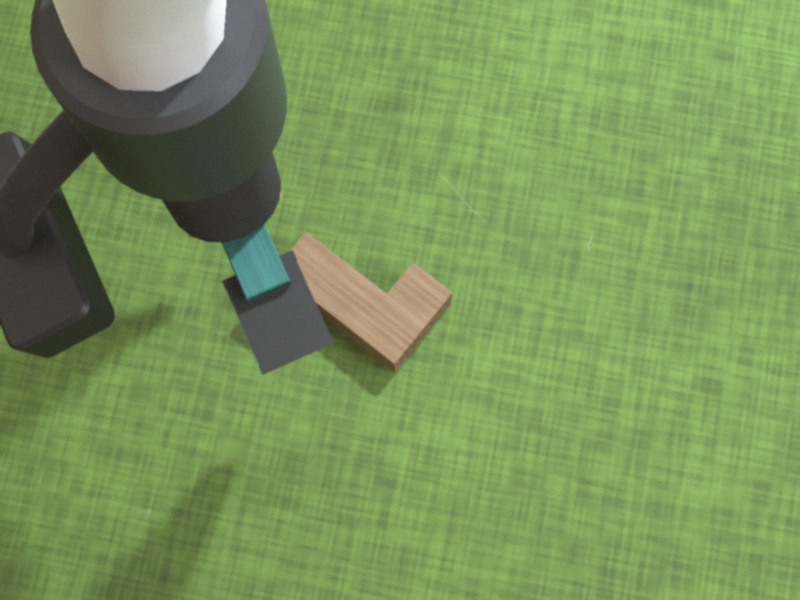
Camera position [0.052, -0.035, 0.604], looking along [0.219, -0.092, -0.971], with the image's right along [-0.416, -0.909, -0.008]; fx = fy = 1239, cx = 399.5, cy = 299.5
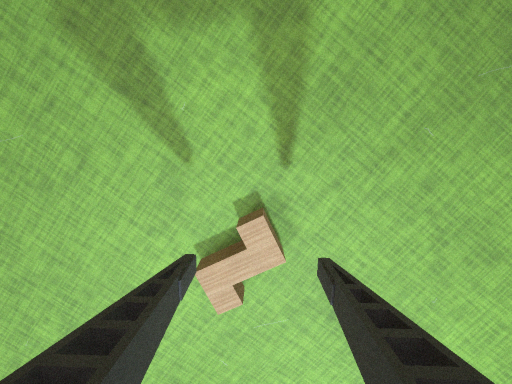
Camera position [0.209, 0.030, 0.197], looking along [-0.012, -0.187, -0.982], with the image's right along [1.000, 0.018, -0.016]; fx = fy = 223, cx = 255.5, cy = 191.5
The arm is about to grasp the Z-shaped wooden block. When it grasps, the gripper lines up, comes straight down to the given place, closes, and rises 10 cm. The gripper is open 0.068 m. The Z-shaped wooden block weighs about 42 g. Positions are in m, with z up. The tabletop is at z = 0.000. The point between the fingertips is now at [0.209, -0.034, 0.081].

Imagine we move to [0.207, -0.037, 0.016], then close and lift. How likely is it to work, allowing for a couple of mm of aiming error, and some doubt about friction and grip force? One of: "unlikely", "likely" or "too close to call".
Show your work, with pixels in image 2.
Open fingertips: [216, 228] and [296, 230]
Their height above the table: 0.016 m
Way in: clear.
The fingers overlap it by 0.009 m from their tips.
Width at the pads: 0.031 m
Once gripped, the pads press on it about 5° from head-on.
Weight: about 42 g
Center of mass: [240, 260], 0.034 m horizontally from the middle of where it's gripped
The pads can hold that.
Answer: likely

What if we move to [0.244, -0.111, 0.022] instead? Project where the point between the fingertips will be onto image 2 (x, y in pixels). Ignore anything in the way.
[296, 311]

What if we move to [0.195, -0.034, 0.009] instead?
[242, 222]

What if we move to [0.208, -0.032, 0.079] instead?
[255, 259]

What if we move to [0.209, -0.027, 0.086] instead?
[256, 256]

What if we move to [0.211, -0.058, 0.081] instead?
[261, 302]

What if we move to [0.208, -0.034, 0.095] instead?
[256, 278]

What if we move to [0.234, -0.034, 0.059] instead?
[296, 248]
